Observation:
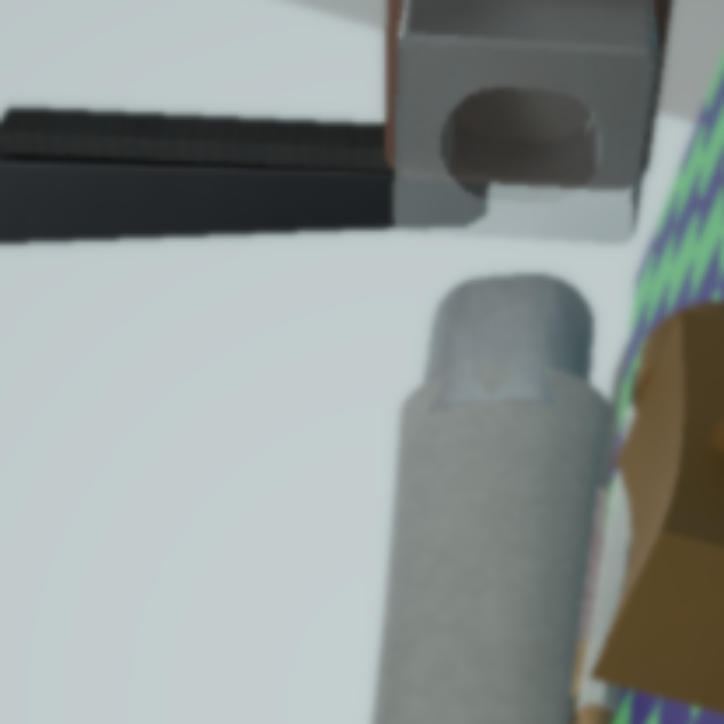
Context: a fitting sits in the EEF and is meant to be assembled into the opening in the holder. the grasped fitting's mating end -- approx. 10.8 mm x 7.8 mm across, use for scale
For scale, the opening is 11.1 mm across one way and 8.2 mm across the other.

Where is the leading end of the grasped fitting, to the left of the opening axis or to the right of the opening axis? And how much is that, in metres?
0.000 m
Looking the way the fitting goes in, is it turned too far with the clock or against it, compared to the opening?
Against it
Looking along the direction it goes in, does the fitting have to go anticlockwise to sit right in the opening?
No
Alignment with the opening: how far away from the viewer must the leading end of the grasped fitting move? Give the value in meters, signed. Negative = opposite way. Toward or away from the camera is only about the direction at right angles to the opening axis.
-0.006
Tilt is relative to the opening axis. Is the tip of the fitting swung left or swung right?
It's swung right.
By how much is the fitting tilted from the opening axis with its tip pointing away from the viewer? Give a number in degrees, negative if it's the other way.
-8
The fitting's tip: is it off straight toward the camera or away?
Toward, by 8°.
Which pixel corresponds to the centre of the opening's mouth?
(521, 147)
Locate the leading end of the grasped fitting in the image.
(514, 319)
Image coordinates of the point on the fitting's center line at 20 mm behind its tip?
(489, 542)
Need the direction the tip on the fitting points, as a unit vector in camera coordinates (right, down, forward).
[0.10, -0.80, 0.59]
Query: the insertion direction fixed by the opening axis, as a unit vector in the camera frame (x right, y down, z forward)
[0.05, -0.71, 0.70]
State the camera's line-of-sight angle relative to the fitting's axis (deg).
40
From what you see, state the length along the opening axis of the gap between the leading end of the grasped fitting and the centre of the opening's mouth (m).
0.012
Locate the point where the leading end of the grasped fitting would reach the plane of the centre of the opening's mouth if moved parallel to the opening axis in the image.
(516, 230)
